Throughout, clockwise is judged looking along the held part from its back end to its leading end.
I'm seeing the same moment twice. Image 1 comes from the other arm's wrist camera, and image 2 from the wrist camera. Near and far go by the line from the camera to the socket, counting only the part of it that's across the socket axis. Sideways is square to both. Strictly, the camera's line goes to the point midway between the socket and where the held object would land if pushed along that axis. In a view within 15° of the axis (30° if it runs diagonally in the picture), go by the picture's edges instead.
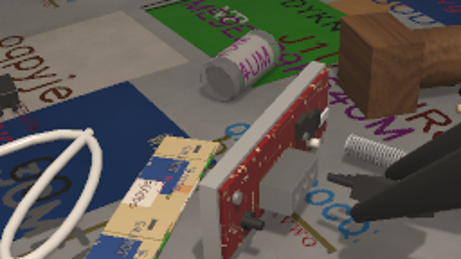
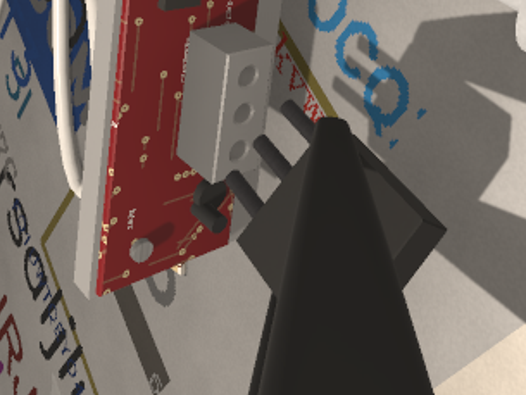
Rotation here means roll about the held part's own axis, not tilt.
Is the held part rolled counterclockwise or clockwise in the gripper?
Clockwise

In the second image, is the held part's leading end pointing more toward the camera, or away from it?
Away
